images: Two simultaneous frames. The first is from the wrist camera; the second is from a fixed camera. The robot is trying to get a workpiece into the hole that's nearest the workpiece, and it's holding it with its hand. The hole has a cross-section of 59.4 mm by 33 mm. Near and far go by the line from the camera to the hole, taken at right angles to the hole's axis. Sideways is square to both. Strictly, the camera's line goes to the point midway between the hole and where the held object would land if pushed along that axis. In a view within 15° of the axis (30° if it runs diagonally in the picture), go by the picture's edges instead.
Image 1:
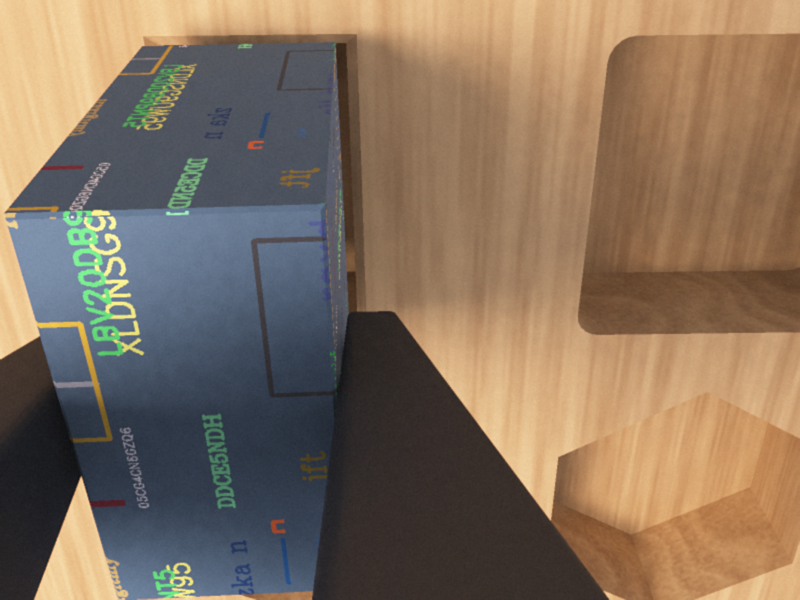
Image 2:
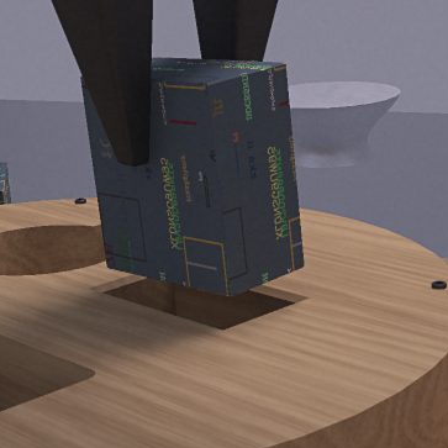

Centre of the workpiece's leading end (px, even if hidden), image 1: (257, 204)
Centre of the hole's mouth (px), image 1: (266, 204)
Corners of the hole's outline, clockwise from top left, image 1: (156, 47), (345, 45), (357, 333), (201, 335)
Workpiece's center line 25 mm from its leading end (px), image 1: (241, 273)
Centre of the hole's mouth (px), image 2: (196, 293)
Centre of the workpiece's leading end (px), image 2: (202, 268)
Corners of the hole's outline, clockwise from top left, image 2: (96, 288), (172, 263), (301, 298), (223, 327)
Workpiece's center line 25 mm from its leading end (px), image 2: (193, 190)
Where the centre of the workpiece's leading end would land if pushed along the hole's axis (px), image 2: (204, 295)
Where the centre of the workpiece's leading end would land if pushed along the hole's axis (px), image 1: (264, 185)
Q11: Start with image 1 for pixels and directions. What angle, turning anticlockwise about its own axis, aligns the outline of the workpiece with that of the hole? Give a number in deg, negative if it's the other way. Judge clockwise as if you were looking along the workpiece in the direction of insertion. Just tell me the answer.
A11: 0
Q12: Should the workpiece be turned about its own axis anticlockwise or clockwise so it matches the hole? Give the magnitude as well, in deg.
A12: 0 deg
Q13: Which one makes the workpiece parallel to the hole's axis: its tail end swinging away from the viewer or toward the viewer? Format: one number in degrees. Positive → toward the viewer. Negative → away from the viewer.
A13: 1
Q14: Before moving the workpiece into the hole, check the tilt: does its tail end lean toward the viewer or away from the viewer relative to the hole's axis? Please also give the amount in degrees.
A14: 1 deg away
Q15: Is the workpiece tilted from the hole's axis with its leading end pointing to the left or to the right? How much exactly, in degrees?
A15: 3 deg left
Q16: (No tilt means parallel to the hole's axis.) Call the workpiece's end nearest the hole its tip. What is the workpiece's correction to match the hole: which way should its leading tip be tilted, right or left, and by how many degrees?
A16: Right, 3 degrees
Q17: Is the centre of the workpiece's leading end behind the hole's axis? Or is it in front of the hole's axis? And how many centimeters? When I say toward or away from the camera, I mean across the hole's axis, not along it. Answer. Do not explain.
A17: 0.3 cm in front
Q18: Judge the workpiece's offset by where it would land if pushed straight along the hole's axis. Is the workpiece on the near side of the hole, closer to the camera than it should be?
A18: Yes
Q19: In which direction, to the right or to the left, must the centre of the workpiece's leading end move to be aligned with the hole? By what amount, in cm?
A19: 0.2 cm right
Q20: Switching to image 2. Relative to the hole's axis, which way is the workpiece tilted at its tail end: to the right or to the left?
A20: Left
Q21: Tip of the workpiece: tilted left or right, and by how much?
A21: Right by 3°
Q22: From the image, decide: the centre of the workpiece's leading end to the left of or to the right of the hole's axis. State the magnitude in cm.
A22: 0.3 cm right
